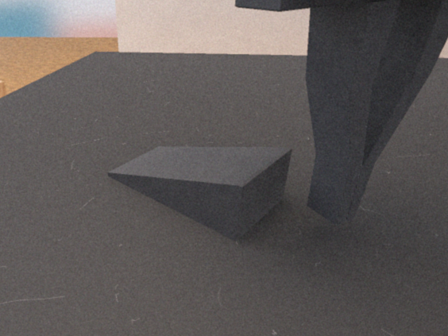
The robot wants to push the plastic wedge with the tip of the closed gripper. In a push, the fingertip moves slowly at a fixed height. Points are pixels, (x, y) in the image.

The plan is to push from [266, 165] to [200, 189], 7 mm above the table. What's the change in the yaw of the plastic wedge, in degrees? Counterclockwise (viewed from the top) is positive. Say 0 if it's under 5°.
-26
